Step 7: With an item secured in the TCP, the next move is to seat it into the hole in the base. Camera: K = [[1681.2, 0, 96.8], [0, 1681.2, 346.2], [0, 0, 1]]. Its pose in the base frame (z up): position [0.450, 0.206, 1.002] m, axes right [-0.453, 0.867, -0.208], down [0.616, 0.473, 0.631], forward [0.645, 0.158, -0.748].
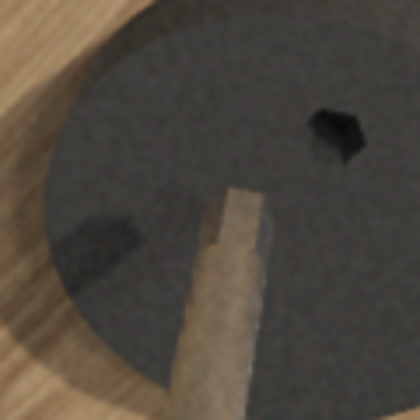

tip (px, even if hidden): [241, 211]
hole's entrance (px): [332, 137]
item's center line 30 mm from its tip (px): [206, 402]
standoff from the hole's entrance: 1.52 cm
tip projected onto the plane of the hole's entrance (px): [259, 138]
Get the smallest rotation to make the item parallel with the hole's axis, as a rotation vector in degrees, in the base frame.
[4, -3, 0]
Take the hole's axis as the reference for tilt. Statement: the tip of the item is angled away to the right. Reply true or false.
false
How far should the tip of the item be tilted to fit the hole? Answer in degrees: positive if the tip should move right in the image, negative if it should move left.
+2°
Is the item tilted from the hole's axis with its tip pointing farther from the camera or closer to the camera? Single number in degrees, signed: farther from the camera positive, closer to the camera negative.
-4
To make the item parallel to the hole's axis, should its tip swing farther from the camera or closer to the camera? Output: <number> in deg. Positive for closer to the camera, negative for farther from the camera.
-4
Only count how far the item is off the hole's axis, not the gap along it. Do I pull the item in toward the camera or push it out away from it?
Pull it in toward the camera, 2.2 mm.
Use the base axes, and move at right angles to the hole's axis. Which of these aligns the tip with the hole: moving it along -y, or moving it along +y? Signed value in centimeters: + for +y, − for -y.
+0.70
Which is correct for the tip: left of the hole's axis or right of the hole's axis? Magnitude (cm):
left, 0.84 cm
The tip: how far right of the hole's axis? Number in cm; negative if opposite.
-0.84
